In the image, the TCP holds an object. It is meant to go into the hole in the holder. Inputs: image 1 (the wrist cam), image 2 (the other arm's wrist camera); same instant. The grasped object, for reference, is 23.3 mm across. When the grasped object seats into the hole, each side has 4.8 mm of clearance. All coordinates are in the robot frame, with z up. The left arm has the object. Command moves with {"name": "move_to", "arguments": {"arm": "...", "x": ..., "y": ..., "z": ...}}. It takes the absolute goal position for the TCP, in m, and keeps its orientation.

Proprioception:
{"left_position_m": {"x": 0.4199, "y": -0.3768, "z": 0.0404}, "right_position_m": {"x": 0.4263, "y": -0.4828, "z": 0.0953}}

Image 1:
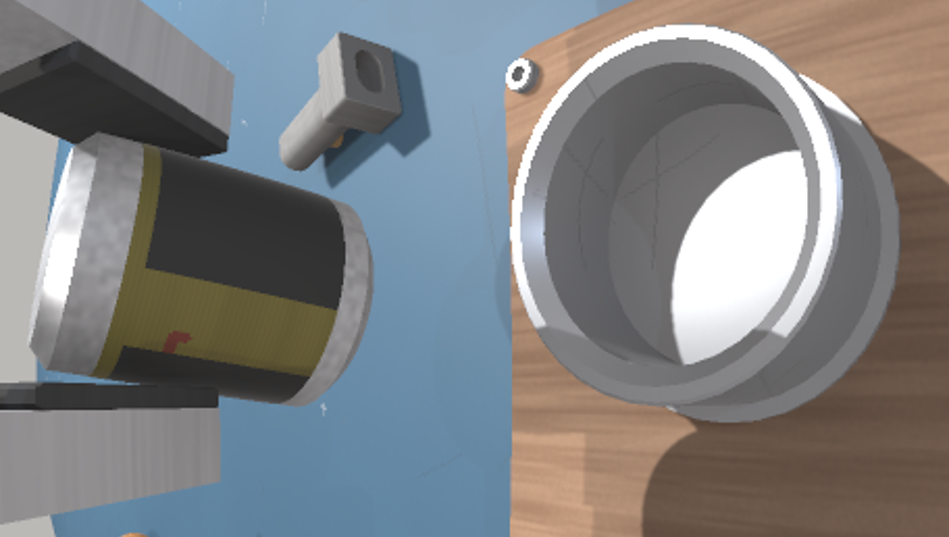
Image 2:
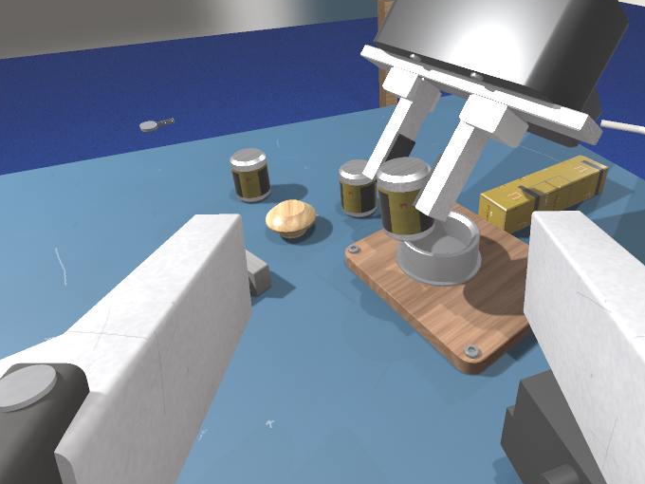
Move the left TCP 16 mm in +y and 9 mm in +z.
{"name": "move_to", "arguments": {"arm": "left", "x": 0.4199, "y": -0.3608, "z": 0.0494}}
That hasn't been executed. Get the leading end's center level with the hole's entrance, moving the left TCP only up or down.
{"name": "move_to", "arguments": {"arm": "left", "x": 0.4199, "y": -0.3768, "z": 0.0204}}
